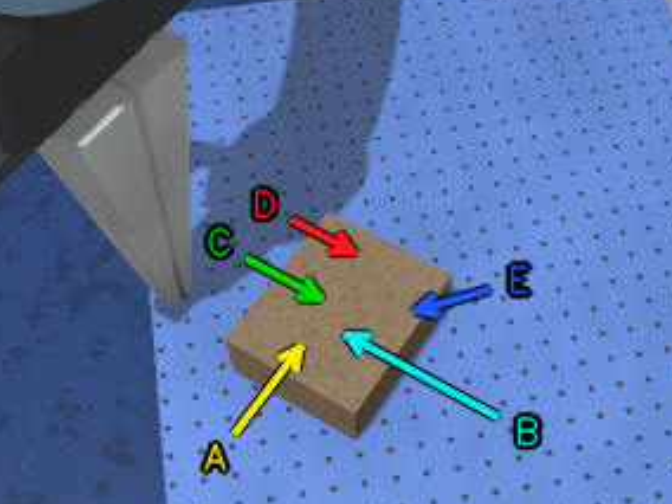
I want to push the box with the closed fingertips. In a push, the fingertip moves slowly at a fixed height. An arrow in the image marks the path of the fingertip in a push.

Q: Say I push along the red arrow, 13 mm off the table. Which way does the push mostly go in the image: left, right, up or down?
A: right

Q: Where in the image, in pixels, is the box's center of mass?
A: (341, 323)

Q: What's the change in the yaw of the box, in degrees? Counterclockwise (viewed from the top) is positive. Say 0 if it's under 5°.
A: -17
